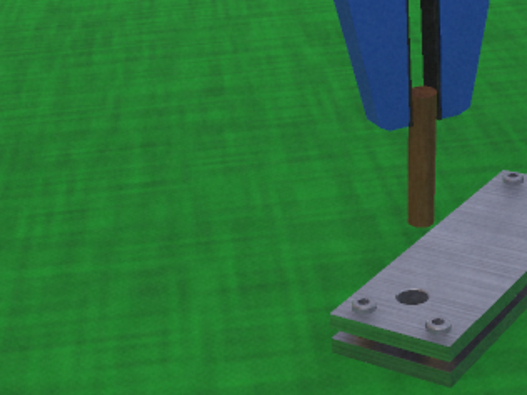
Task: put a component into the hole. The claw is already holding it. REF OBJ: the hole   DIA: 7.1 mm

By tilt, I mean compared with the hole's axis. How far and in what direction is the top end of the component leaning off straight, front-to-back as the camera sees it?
5° toward the camera
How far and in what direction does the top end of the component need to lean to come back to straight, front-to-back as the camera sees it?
5° away from the camera
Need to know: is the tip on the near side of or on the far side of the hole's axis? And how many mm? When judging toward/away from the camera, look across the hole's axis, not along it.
0.4 mm to the near side
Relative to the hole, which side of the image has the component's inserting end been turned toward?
Left
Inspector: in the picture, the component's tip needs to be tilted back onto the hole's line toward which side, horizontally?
Right
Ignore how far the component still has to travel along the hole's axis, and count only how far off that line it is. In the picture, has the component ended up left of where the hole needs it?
No
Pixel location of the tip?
x=420, y=220
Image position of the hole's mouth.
x=412, y=296
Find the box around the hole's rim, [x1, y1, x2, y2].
[396, 288, 428, 304]
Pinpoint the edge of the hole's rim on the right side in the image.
x=428, y=296
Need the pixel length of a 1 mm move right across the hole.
4.5
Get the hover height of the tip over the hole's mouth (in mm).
18.9
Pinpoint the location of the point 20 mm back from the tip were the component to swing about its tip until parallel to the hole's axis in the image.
x=417, y=135
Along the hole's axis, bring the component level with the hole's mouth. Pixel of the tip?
x=423, y=297
